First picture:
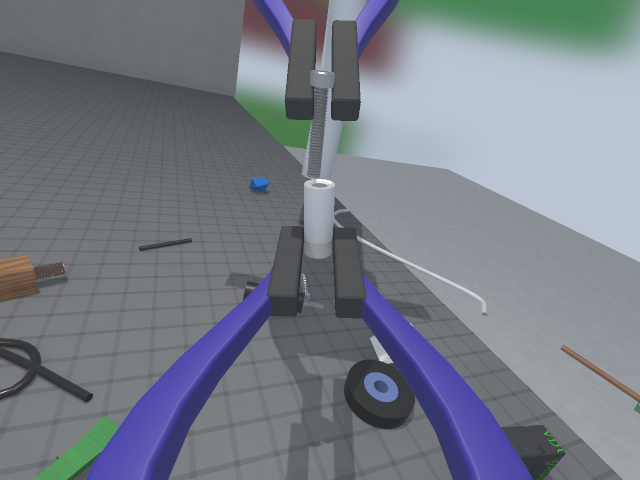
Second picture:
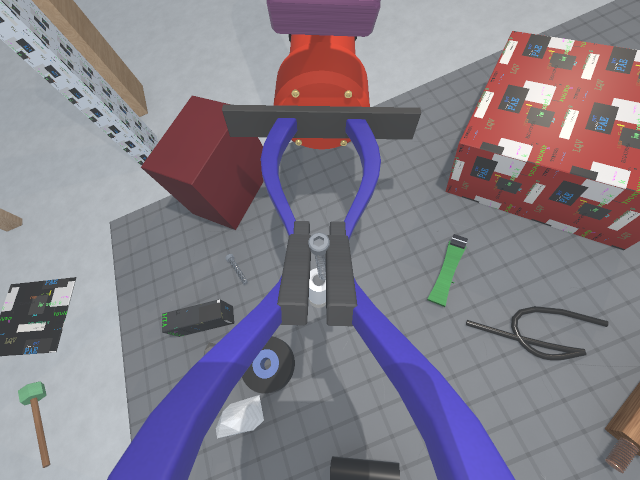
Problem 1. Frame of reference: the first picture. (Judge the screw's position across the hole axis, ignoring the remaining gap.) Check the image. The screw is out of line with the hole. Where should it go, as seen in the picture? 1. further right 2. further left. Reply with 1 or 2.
1
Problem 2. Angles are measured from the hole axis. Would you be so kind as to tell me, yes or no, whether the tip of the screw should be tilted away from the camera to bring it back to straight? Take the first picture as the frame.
No
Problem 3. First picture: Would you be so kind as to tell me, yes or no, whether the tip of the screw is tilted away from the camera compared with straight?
Yes
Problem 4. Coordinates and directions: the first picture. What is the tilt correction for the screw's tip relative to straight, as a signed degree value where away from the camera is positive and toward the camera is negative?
-1.5°
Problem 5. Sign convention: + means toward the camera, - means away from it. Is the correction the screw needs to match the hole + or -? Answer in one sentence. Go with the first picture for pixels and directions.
The correction is -.
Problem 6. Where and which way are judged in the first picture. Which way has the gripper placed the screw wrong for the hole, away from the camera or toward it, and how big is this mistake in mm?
Toward the camera, 0.7 mm.
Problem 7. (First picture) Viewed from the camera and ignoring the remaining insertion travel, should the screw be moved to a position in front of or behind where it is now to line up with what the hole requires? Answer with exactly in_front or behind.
behind
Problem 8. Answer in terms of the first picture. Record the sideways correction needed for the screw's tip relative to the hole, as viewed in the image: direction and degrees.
Right, 4.1°
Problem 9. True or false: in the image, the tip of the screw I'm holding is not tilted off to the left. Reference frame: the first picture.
False
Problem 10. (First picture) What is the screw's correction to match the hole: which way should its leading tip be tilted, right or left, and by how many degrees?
Right, 4.1 degrees
